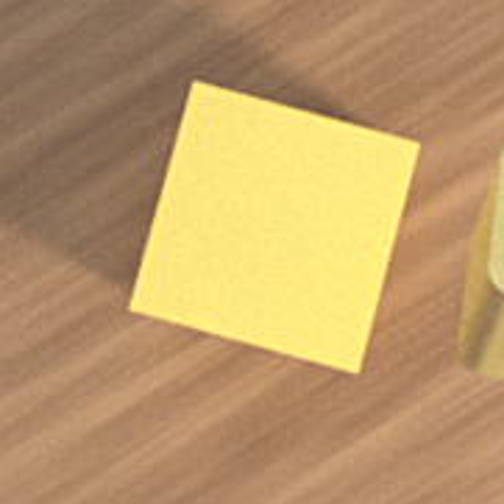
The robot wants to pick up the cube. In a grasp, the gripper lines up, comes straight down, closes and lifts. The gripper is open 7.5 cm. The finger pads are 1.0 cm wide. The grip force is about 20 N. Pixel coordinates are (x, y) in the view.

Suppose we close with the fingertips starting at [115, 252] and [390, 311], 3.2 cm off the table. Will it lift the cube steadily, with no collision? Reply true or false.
true
